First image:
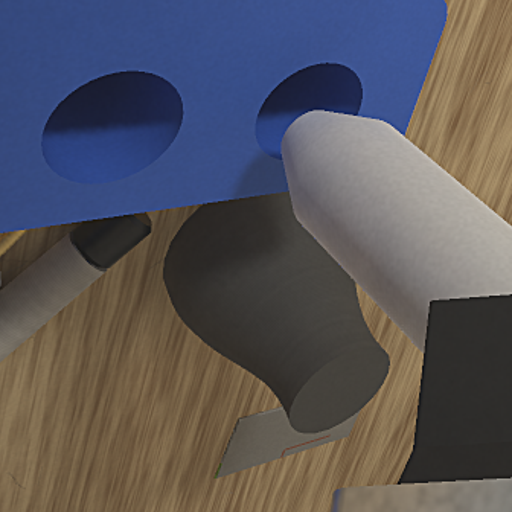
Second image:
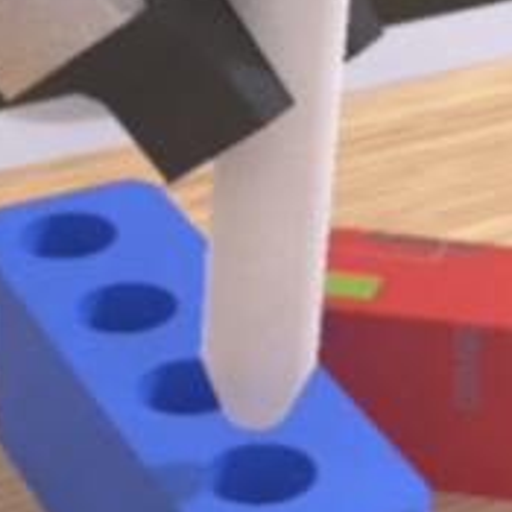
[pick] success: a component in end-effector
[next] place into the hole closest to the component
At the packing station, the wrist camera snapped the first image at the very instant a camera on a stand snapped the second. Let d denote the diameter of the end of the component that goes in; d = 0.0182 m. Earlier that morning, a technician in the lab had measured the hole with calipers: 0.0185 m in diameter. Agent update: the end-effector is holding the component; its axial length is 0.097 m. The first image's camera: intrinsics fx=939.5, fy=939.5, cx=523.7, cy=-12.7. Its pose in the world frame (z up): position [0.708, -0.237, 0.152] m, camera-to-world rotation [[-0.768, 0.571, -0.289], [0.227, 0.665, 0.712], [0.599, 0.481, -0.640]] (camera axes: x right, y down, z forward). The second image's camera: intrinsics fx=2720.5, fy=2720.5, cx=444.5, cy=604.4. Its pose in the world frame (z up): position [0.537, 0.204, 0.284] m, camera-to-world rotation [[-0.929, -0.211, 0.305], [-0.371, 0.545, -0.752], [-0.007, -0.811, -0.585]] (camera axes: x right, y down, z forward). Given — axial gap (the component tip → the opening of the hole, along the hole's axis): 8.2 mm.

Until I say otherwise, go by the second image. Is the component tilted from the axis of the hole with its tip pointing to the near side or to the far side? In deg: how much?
1 deg to the far side
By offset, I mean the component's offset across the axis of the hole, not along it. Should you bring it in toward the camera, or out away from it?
In toward the camera
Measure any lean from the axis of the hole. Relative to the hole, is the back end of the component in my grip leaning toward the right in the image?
Yes
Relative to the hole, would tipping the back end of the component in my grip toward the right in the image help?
No
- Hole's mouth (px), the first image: (310, 112)
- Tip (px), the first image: (308, 137)
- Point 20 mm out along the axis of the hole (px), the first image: (373, 190)
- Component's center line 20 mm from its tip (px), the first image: (386, 211)
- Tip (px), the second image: (254, 413)
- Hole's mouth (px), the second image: (260, 473)
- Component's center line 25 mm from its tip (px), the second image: (264, 277)
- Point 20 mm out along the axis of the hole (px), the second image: (254, 366)
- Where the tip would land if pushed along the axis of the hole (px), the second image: (256, 456)
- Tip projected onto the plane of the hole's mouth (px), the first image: (284, 107)
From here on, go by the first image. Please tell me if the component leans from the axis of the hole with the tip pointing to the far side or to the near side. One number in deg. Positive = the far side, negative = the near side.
+2
